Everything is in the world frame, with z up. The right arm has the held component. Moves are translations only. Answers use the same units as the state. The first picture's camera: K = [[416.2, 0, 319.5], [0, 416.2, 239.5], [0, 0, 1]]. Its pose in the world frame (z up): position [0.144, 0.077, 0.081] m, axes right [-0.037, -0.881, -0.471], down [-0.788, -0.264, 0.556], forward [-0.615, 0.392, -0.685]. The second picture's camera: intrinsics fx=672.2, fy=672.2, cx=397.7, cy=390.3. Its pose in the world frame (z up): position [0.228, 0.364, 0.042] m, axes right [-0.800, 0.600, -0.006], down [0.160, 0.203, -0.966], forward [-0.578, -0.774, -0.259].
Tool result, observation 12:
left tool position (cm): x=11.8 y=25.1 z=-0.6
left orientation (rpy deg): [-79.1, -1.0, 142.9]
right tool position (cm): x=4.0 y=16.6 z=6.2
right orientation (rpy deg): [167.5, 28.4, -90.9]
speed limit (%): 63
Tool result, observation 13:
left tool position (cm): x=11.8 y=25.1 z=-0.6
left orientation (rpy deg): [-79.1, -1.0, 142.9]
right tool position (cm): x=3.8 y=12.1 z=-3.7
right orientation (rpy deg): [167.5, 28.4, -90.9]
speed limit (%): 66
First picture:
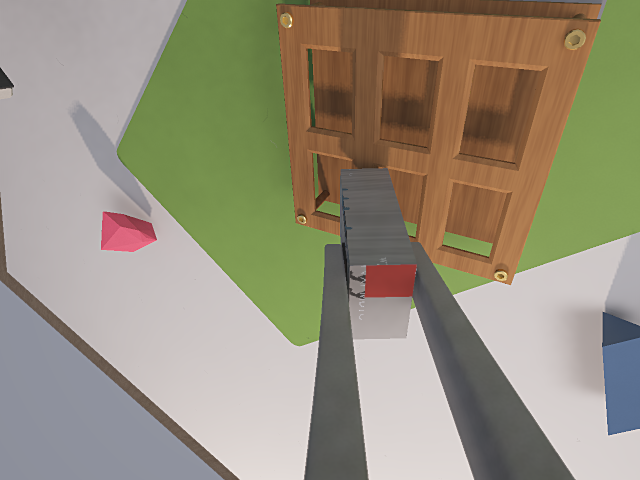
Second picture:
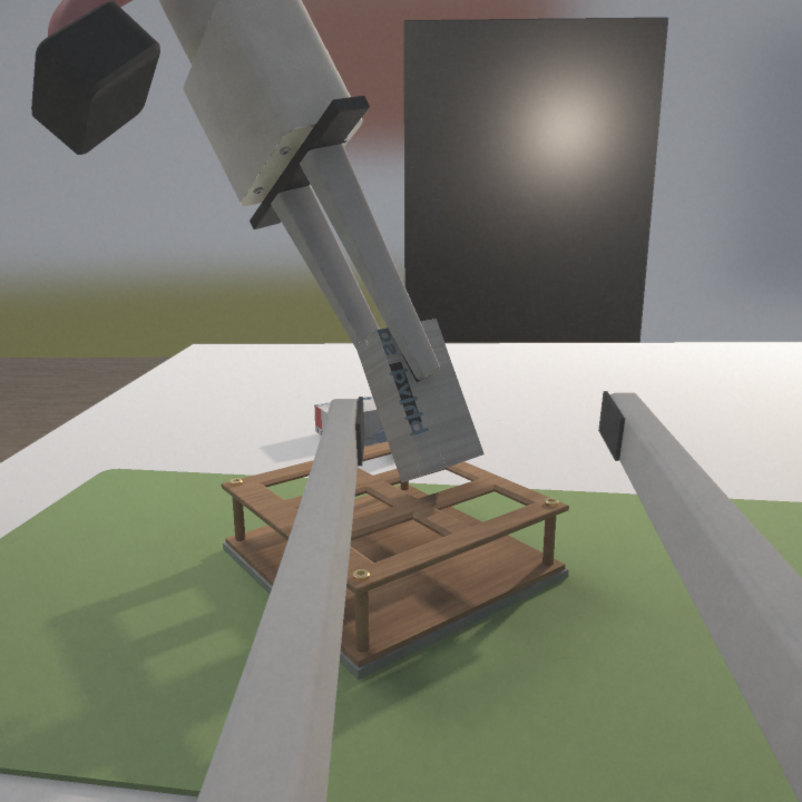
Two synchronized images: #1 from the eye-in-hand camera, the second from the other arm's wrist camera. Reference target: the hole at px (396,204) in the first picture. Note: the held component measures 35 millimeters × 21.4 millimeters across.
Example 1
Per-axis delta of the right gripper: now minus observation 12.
x=-0.2 y=-4.5 z=-9.9
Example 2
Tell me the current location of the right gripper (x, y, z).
x=3.8 y=12.1 z=-3.7
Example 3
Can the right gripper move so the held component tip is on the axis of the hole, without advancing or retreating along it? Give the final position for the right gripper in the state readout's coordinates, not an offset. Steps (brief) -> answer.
Now at x=3.8 y=12.1 z=-3.7
Move by x=-0.4 y=-1.3 z=0.0
x: 3.8 - 0.4 = 3.4
y: 12.1 - 1.3 = 10.8
z: -3.7 + 0.0 = -3.7
Answer: x=3.4 y=10.8 z=-3.7
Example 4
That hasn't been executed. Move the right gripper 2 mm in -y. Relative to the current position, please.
x=0.0 y=-0.2 z=0.0
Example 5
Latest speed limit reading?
66%
